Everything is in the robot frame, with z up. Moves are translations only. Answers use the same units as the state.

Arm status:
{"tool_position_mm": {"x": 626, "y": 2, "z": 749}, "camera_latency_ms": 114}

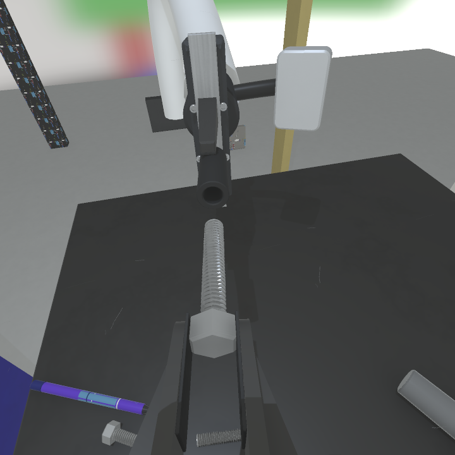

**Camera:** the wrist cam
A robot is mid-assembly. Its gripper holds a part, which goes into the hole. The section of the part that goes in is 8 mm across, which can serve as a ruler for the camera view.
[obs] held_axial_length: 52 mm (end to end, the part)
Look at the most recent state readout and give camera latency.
114 ms
